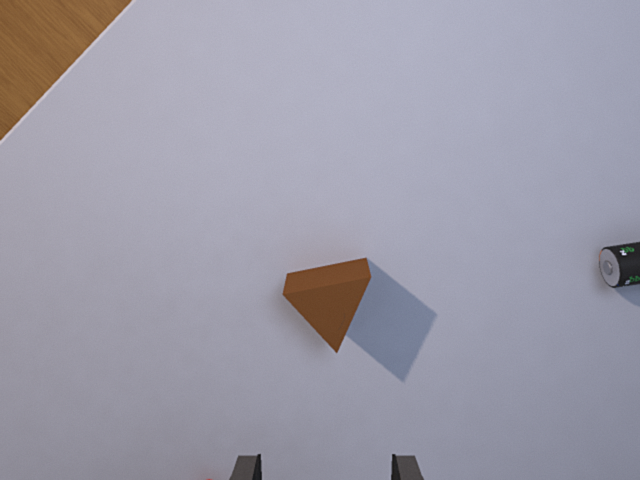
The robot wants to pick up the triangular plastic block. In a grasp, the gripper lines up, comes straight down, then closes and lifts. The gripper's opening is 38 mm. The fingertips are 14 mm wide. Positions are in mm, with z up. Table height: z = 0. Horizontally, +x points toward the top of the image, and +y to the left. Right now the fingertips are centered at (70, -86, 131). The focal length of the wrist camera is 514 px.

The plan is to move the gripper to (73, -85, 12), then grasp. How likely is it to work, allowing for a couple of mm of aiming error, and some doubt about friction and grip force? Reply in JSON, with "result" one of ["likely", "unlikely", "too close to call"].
{"result": "too close to call"}

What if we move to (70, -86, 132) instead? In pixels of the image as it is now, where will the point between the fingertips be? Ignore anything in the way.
(326, 475)

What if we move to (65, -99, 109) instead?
(362, 441)

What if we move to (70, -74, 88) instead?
(294, 392)
